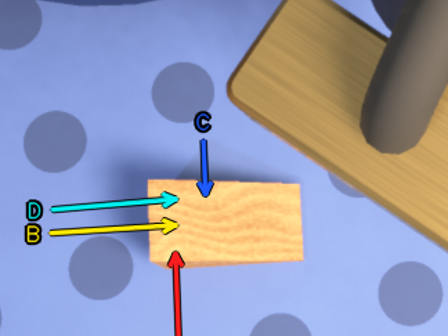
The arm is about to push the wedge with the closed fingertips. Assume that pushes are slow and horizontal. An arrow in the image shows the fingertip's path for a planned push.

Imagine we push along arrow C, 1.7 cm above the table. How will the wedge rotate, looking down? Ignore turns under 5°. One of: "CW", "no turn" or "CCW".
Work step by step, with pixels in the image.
The push goes from [203, 141] to [205, 194].
In the image, it goes mostly down.
The center of mass is at [210, 224].
The push's line passes through the center of mass.
Pushing down, through the center of mass, slides it with almost no turn.
Answer: no turn
